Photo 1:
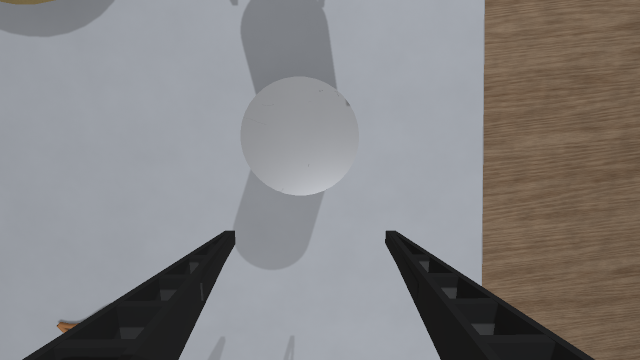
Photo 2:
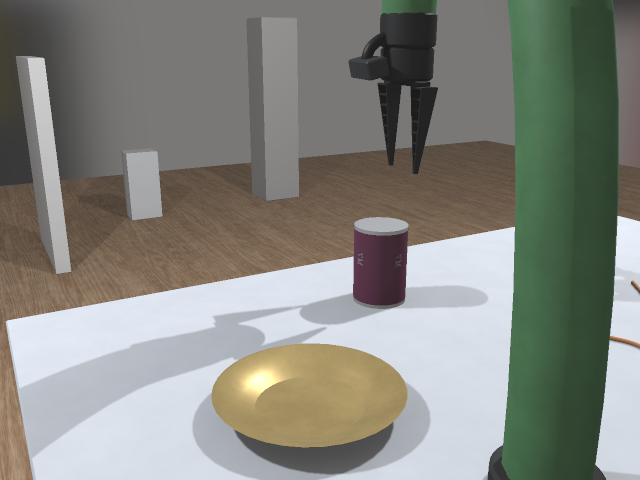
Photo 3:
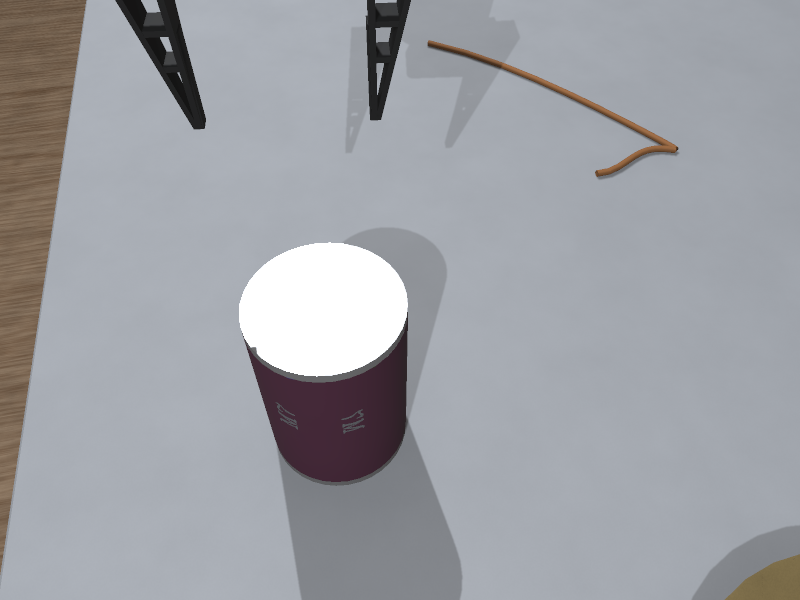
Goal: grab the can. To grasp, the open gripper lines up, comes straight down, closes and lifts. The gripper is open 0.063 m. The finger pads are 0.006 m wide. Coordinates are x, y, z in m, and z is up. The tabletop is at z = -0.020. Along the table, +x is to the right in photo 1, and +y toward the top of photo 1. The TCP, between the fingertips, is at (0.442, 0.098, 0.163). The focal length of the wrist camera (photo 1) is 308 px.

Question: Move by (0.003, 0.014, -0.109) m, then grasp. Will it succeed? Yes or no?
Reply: No
